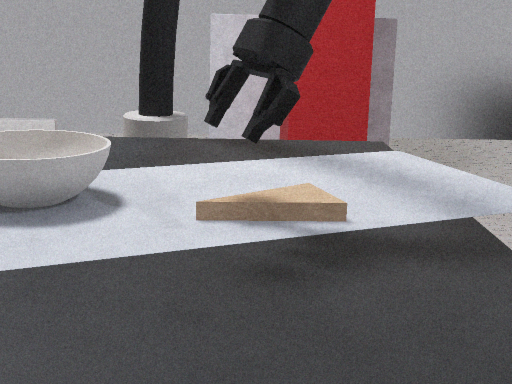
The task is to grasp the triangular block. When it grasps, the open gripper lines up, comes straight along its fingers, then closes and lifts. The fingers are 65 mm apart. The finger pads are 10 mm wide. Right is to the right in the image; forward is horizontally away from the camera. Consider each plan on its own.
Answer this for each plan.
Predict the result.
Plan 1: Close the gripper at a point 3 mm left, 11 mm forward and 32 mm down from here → The fingers miss it, and close on air.
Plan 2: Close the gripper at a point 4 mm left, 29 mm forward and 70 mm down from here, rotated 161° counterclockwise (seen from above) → It's held firmly, and lifts cleanly.
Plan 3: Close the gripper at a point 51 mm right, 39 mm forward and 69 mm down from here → It's held firmly, and lifts cleanly.
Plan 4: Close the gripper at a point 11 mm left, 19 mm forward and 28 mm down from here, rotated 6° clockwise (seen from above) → The fingers miss it, and close on air.
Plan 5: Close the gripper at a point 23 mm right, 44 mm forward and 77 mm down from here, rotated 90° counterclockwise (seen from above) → A finger hits the triangular block on the way in.
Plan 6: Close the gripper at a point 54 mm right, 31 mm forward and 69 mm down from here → A finger hits the triangular block on the way in.
